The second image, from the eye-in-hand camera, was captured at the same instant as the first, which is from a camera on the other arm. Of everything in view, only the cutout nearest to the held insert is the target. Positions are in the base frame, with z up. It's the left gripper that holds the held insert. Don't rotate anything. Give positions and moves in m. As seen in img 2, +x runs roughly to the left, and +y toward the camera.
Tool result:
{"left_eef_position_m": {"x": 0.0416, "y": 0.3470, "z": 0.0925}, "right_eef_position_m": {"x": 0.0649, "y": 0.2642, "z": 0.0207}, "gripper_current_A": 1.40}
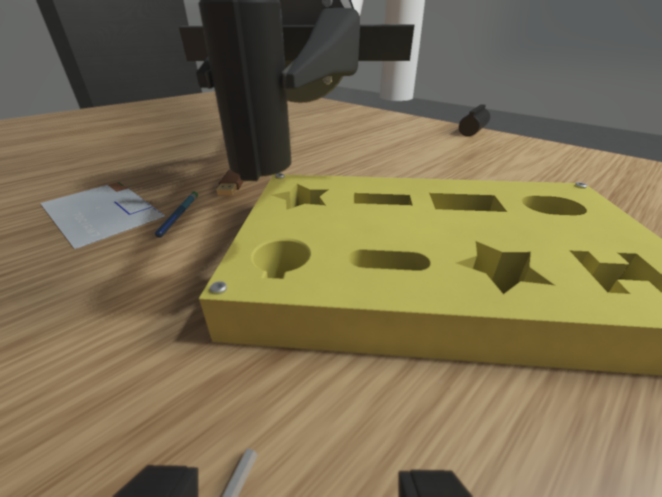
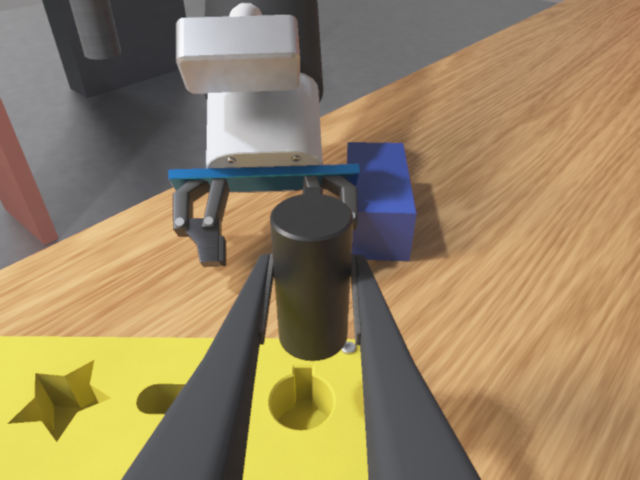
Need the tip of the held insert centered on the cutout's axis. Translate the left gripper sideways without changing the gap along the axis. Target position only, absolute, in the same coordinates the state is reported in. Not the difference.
{"x": 0.0463, "y": 0.3453, "z": 0.0925}
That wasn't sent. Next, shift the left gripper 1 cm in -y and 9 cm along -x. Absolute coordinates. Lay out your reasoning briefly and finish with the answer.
Now at {"x": 0.0416, "y": 0.3470, "z": 0.0925}
Move by {"x": -0.0900, "y": -0.0100, "z": 0.0000}
x: 0.0416 - 0.0900 = -0.0484
y: 0.3470 - 0.0100 = 0.3370
z: 0.0925 + 0.0000 = 0.0925
So: {"x": -0.0484, "y": 0.3370, "z": 0.0925}
